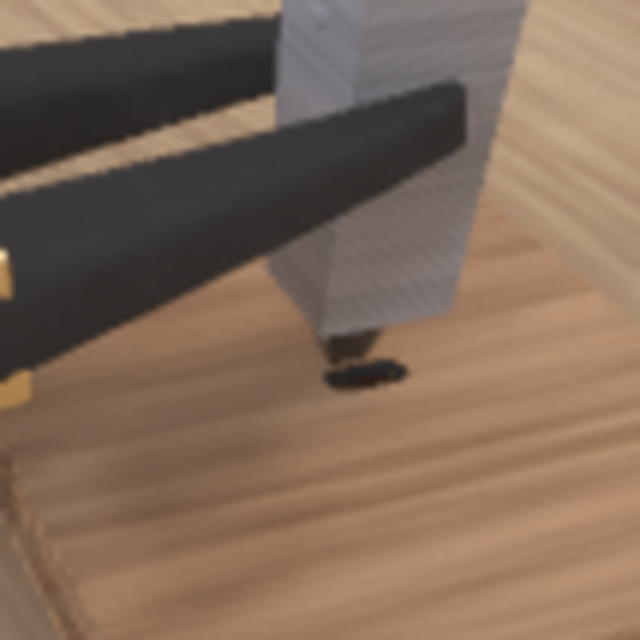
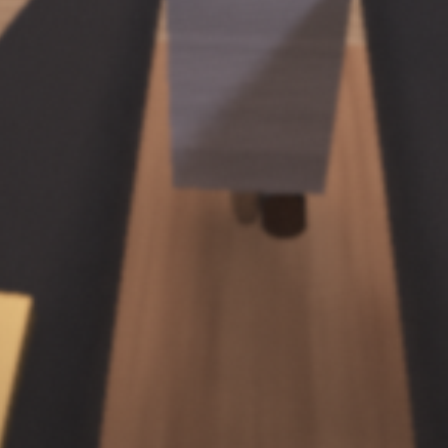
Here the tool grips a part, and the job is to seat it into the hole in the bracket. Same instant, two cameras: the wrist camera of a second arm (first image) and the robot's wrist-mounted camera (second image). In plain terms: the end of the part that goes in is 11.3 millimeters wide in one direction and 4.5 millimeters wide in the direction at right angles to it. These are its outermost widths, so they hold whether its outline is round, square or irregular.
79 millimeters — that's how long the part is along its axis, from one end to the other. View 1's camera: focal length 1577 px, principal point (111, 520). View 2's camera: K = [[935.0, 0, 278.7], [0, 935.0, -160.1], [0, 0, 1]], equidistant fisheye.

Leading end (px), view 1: (345, 356)
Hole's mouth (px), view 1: (366, 375)
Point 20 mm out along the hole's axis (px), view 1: (380, 253)
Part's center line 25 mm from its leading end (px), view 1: (369, 205)
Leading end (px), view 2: (246, 209)
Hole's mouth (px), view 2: (283, 208)
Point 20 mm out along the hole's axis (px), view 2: (287, 91)
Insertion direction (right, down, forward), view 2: [-0.02, 0.95, 0.32]
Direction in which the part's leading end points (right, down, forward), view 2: [-0.06, 0.95, 0.30]
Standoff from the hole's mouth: 0 mm
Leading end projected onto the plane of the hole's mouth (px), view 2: (246, 210)
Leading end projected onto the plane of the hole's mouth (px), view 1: (345, 357)
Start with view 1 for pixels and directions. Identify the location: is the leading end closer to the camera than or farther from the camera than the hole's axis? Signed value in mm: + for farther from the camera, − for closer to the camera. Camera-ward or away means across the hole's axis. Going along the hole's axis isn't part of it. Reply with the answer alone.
4
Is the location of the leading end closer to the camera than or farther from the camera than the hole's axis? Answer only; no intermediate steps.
Farther
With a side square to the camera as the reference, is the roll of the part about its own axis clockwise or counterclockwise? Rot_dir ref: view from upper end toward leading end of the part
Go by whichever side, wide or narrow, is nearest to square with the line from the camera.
Counterclockwise
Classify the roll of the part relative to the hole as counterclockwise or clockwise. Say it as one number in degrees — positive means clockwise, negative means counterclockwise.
0.0
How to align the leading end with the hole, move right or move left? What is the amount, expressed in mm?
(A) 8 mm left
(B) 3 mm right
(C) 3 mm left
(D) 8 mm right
B
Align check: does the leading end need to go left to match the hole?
No
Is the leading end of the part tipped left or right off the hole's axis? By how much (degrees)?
2.2 degrees left
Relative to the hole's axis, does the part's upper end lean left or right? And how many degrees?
2.2 degrees right
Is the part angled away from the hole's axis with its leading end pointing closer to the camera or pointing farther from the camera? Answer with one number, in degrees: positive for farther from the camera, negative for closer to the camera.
1.3
